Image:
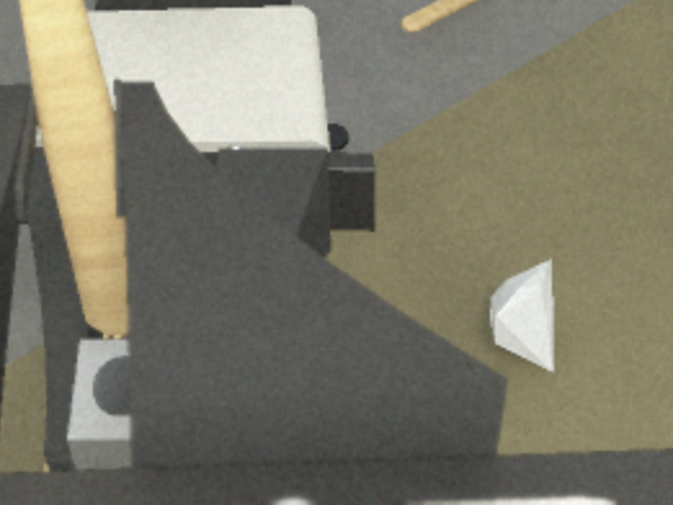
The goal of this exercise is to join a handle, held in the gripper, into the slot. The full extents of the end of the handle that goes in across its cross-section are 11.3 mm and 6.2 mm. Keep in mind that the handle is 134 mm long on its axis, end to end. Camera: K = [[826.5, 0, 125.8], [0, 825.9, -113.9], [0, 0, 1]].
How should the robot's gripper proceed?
Roll the handle 5.4° clockwise, as seen from its tail end. Then push it straight in.

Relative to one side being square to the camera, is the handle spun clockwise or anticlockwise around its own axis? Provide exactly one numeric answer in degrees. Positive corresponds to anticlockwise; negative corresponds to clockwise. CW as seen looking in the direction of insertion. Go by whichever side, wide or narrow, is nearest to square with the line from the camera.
-10.6
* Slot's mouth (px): [135, 385]
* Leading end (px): [120, 324]
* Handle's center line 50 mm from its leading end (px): [75, 112]
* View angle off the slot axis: 30.9°
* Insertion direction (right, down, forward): [0.13, 0.87, 0.48]
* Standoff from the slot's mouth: 20.1 mm
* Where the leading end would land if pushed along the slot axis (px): [134, 390]
